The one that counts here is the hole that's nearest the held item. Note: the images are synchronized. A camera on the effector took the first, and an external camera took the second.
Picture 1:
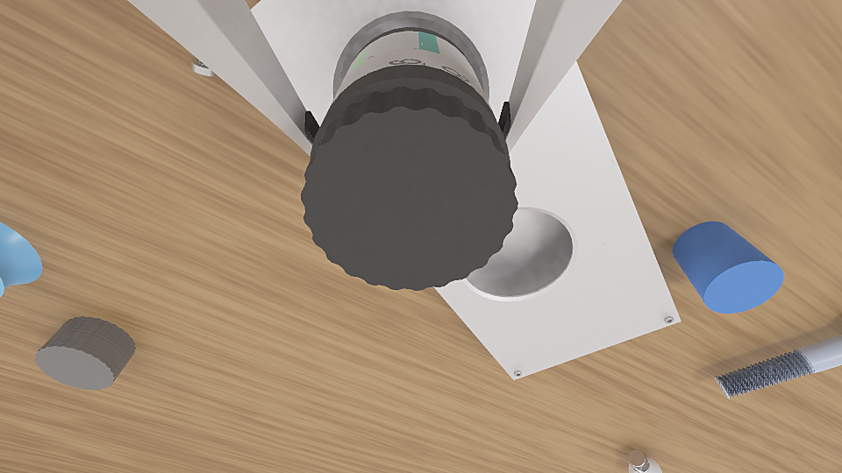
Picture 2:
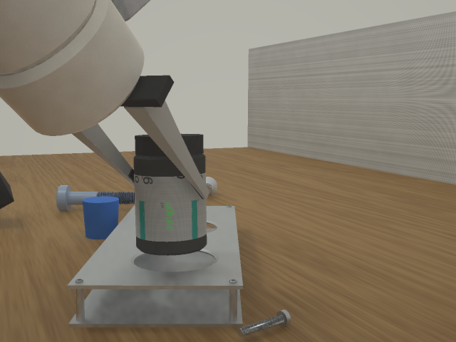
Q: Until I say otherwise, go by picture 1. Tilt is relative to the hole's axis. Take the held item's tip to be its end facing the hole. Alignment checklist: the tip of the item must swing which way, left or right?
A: right
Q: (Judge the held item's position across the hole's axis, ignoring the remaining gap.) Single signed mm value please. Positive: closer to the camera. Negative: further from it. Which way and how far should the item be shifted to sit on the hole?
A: -2.7
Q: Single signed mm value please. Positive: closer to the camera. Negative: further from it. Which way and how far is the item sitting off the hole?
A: 2.7
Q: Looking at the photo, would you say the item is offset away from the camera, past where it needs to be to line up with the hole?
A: No
